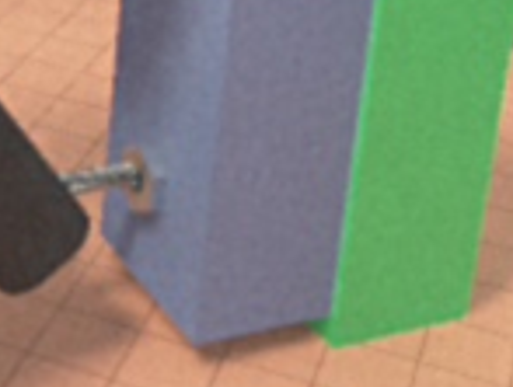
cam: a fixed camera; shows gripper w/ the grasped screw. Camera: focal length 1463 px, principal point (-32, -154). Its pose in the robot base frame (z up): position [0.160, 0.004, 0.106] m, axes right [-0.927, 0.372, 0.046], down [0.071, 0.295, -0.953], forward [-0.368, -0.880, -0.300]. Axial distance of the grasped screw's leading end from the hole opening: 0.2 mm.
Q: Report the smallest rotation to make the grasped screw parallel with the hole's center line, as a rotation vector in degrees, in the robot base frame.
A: [0, 0, 1]

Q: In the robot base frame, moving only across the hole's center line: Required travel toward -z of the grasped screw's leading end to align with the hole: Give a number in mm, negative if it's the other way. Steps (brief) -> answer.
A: Move toward the bottom of the picture ≈ 1.1 mm, along [0.00, 0.55, -0.83]
Move further from the camera ≈ -1.1 mm, along [0.00, -0.83, -0.55]
z: 1.1 × -0.83 + -1.1 × -0.55 = -0.3 mm
Answer: 0.3

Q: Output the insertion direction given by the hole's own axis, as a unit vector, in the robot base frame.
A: [-1.00, 0.00, 0.00]

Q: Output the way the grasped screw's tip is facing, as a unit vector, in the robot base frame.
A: [-1.00, 0.02, 0.00]

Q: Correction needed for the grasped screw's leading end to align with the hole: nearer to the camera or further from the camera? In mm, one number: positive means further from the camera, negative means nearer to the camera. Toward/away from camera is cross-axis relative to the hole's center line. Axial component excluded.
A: -1.1

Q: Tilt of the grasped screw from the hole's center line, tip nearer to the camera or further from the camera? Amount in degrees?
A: Hard to tell from this view: somewhere between 13° nearer and 15° further. I'd look again from closer, or from another side.
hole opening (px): (135, 179)
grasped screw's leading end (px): (130, 173)
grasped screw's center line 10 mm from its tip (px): (75, 182)
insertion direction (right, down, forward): [0.93, -0.07, 0.37]
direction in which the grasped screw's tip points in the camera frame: [0.93, -0.07, 0.35]
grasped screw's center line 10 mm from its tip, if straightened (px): (76, 182)
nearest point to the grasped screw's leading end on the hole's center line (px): (134, 179)
